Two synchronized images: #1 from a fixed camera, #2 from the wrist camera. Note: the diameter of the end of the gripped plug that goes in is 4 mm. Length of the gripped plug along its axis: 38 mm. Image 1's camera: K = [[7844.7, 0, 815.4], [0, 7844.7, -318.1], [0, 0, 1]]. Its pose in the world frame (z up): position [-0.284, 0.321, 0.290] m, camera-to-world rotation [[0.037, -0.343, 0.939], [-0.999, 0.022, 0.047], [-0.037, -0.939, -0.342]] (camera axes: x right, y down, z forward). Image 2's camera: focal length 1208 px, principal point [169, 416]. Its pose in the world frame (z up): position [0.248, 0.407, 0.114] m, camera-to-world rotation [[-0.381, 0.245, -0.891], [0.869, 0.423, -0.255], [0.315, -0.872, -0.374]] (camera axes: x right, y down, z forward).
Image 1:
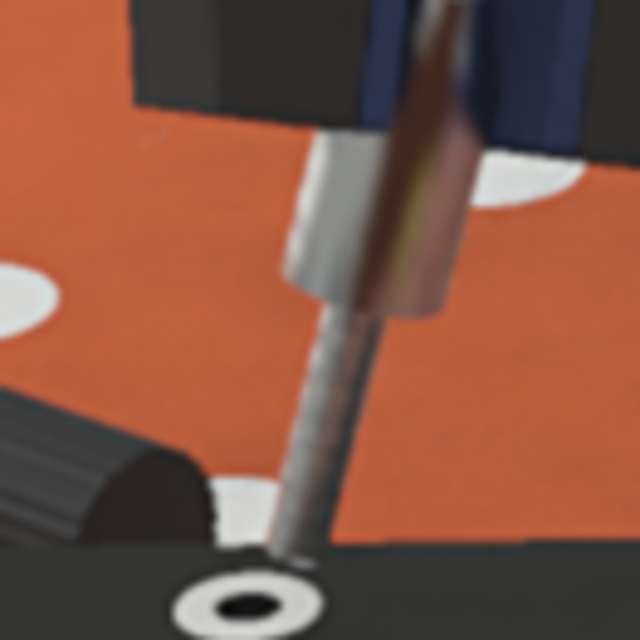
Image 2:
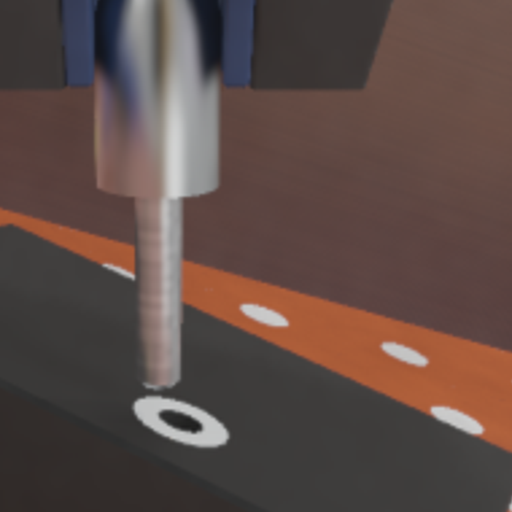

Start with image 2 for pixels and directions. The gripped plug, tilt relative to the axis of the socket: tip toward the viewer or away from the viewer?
away
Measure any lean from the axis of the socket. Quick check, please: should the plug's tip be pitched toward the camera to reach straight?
Yes
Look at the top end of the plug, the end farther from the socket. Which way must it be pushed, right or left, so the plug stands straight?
Right
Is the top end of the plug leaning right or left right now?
Left
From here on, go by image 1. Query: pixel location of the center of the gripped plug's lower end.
[293, 557]
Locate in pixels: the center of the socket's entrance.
[247, 607]
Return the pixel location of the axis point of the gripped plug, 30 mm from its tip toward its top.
[411, 104]
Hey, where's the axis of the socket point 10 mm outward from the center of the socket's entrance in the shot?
[237, 461]
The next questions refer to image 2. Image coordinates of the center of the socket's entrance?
[180, 421]
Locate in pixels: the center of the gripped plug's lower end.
[158, 383]
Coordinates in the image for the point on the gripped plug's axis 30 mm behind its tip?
[157, 34]
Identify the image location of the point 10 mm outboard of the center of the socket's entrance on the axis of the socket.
[217, 322]
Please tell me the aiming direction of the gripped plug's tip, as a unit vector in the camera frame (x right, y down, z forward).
[0.00, 0.92, 0.40]
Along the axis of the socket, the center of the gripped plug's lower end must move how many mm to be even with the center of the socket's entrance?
3 mm
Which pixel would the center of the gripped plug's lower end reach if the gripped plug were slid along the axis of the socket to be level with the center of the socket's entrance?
[148, 411]
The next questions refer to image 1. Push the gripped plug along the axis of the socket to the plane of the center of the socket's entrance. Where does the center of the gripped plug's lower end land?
[296, 599]
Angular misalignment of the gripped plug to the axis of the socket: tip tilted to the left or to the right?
left
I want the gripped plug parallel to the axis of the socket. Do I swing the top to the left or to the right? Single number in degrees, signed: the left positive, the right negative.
17
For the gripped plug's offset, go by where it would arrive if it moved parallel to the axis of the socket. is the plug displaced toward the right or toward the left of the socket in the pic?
toward the right
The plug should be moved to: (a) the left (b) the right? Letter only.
a
